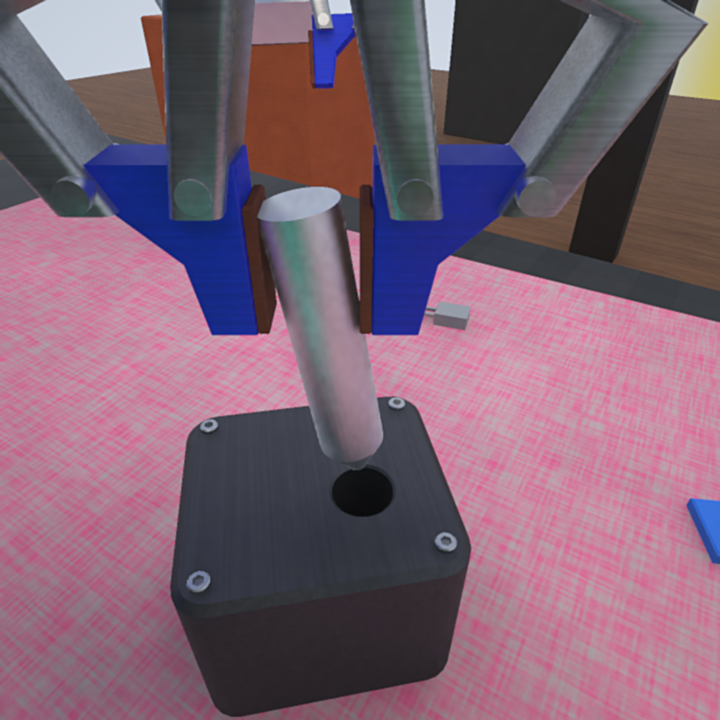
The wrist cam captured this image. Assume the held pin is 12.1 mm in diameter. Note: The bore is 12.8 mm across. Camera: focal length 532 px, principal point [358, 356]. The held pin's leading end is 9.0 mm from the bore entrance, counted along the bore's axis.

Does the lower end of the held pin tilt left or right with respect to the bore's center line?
Right

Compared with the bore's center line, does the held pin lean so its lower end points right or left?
Right

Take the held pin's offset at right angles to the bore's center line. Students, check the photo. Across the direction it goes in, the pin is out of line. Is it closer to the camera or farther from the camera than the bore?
Closer

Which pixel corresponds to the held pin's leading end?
[357, 463]

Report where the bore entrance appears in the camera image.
[362, 489]

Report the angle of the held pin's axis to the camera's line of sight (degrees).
43 deg

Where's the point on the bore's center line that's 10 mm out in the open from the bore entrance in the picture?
[362, 456]

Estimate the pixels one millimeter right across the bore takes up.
4.8

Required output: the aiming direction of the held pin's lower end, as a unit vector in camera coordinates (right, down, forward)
[0.15, 0.79, 0.59]

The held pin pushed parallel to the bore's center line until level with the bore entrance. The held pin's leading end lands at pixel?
[357, 493]

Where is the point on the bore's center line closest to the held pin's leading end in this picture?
[362, 459]
